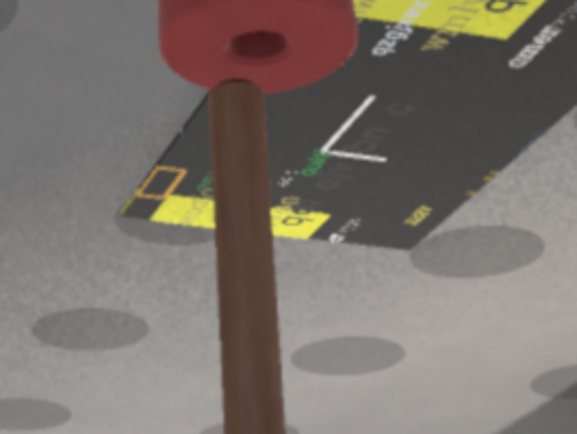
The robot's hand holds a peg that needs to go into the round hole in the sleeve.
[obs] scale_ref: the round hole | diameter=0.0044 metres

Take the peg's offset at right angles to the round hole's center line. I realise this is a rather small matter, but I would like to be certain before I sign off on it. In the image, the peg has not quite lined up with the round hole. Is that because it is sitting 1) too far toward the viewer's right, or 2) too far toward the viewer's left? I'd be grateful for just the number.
2
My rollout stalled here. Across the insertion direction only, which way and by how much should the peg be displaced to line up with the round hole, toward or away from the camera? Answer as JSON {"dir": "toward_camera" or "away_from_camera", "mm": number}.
{"dir": "toward_camera", "mm": 0.8}
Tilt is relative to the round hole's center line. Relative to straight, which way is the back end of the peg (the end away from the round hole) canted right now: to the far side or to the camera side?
Far side
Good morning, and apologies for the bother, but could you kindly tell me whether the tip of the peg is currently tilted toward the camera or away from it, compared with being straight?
Toward
